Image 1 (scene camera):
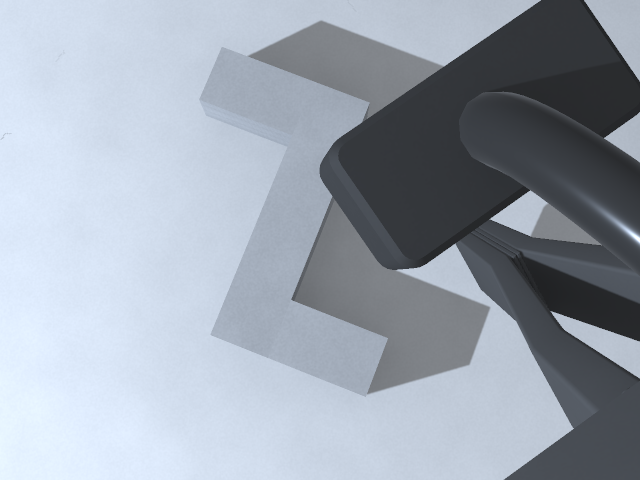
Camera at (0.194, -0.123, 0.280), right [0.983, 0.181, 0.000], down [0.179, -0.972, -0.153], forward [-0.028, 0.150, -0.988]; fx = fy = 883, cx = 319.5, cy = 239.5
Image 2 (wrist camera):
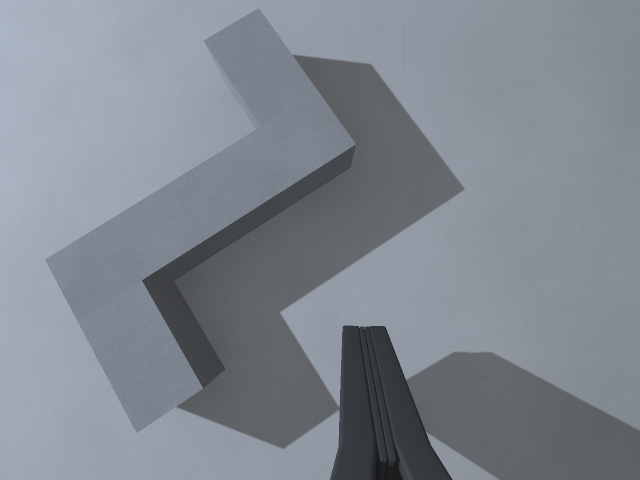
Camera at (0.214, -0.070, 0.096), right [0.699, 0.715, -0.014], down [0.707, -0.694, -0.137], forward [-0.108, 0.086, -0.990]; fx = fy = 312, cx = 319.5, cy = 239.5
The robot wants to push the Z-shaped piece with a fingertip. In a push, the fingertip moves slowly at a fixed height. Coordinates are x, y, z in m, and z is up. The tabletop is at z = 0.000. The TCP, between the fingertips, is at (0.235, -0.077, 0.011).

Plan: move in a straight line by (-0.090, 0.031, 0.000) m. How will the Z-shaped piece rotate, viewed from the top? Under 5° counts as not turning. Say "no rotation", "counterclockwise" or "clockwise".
counterclockwise
